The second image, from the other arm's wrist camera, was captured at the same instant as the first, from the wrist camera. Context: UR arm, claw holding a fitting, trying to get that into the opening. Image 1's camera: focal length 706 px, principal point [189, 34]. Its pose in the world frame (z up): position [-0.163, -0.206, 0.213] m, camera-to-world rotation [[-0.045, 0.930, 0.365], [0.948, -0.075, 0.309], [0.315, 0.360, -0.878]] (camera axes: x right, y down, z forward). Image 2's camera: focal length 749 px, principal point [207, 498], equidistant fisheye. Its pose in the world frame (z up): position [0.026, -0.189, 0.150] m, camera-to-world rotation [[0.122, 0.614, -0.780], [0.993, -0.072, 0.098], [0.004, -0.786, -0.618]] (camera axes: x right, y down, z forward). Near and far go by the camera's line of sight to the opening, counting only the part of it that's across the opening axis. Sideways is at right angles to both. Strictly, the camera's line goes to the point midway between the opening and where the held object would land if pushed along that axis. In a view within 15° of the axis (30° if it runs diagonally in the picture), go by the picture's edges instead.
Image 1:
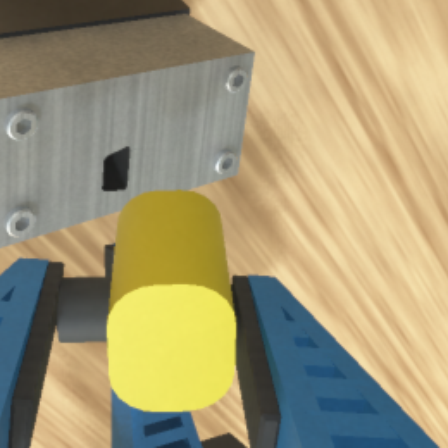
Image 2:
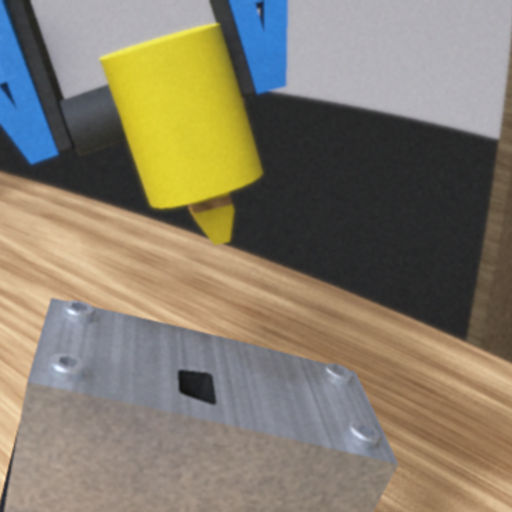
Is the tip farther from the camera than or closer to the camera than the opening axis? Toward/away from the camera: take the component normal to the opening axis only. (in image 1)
Closer

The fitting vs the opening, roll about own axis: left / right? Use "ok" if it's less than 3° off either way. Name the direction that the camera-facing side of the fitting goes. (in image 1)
Left

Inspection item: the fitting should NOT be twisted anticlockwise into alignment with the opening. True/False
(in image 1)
True

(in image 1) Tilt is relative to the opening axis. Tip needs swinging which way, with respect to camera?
Toward the camera.

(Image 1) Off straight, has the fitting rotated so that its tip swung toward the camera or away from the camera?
Away from the camera

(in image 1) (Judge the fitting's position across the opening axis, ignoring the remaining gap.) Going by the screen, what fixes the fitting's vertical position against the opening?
Bring it lower

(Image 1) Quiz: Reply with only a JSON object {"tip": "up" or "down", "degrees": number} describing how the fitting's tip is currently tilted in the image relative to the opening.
{"tip": "up", "degrees": 24}

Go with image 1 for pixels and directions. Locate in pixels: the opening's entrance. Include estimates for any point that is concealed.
[116, 171]

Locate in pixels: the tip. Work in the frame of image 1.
[169, 212]

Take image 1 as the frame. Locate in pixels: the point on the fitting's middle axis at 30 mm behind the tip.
[171, 335]

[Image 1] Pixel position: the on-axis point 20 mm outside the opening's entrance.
[168, 222]

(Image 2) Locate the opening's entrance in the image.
[196, 385]

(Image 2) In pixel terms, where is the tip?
[220, 240]

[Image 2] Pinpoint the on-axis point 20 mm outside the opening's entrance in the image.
[233, 276]

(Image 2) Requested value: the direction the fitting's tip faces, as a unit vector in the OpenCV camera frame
[0.28, 0.76, 0.59]

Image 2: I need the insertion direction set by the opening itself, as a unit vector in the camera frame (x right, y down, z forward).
[-0.29, 0.76, 0.58]

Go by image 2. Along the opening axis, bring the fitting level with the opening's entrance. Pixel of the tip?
[179, 366]

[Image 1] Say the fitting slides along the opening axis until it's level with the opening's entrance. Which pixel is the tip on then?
[105, 152]
